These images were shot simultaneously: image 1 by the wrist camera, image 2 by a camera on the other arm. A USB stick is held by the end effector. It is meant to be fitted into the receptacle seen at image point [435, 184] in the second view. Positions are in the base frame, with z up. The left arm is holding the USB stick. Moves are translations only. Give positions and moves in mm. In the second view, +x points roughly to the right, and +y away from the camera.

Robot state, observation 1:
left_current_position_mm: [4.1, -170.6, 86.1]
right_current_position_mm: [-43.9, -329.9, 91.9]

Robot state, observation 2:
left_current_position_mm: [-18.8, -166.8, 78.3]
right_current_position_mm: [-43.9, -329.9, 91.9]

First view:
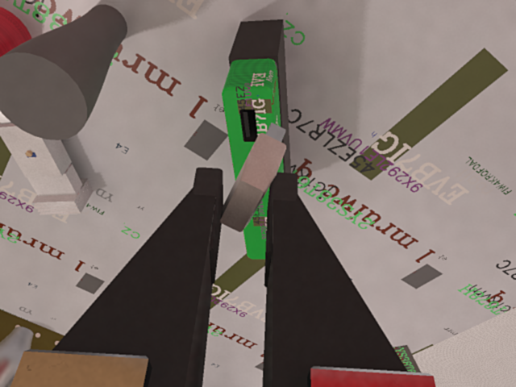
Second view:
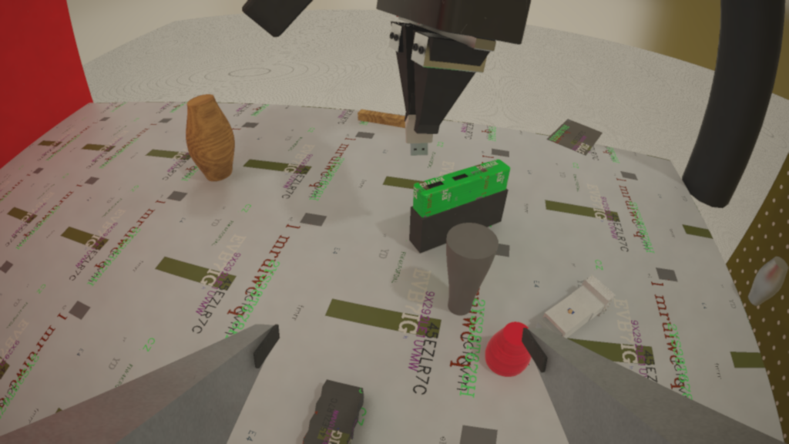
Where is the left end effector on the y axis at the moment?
-166.8 mm
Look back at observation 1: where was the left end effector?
[4.1, -170.6, 86.1]
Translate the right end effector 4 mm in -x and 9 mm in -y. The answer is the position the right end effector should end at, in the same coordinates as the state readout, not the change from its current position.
[-47.9, -338.9, 91.9]
